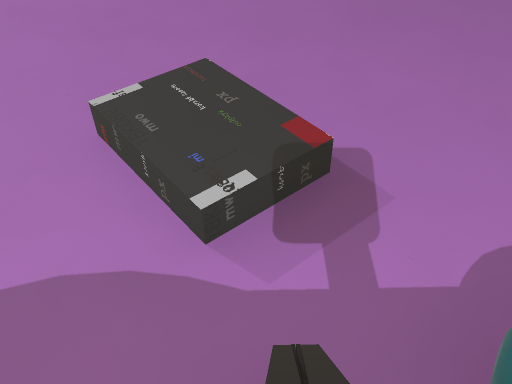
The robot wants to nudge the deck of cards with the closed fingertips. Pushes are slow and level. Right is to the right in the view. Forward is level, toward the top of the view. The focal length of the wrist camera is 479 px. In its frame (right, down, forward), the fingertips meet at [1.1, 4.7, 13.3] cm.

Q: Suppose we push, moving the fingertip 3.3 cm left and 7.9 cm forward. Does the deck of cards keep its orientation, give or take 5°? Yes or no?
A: No
